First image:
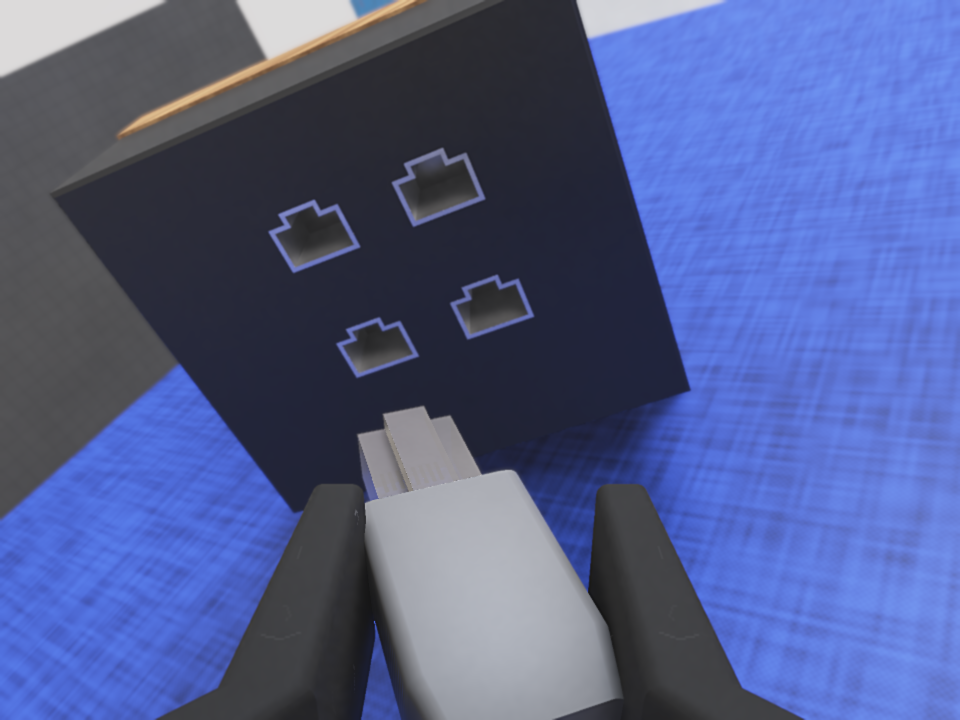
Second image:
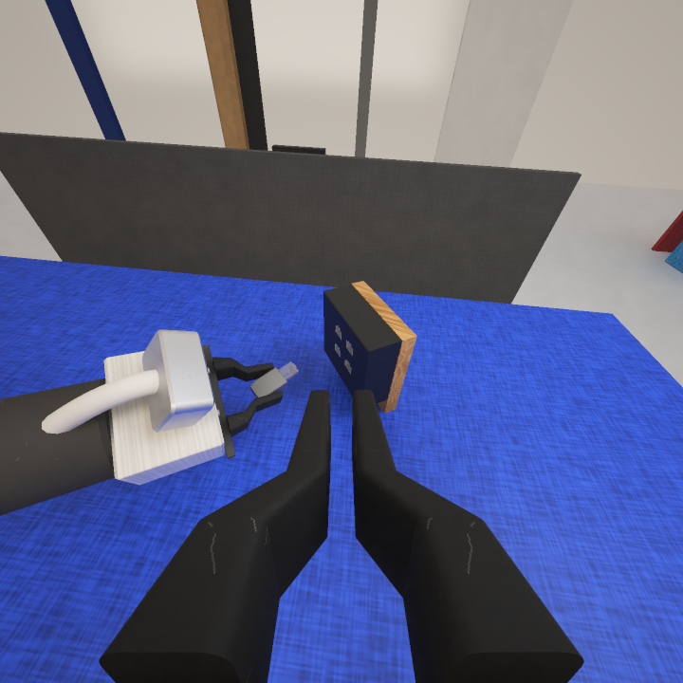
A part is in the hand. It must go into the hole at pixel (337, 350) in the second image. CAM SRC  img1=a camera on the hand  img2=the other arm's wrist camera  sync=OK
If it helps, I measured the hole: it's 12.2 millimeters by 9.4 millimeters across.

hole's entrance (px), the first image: [377, 349]
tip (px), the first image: [405, 445]
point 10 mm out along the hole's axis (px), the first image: [372, 379]
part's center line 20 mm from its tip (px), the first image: [453, 559]
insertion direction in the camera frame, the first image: [-0.01, -0.56, 0.83]
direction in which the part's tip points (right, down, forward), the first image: [-0.33, -0.49, 0.81]
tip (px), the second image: [294, 367]
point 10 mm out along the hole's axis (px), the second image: [329, 353]
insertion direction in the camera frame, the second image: [0.90, -0.27, 0.34]
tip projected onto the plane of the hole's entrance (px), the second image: [345, 351]
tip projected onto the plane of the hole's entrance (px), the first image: [426, 260]
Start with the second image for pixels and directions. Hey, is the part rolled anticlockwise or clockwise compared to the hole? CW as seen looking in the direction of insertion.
clockwise
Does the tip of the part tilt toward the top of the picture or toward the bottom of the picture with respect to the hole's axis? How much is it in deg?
up, 16 deg
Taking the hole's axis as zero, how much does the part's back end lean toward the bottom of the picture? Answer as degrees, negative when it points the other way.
+16
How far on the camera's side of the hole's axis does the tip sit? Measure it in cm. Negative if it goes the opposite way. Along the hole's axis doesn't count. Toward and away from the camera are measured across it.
+2.2
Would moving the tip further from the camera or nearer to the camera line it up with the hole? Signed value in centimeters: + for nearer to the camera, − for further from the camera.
-2.2
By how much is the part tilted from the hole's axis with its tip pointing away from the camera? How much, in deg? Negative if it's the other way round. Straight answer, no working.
+9
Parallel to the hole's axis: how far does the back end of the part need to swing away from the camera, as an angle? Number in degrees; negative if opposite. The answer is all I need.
+9
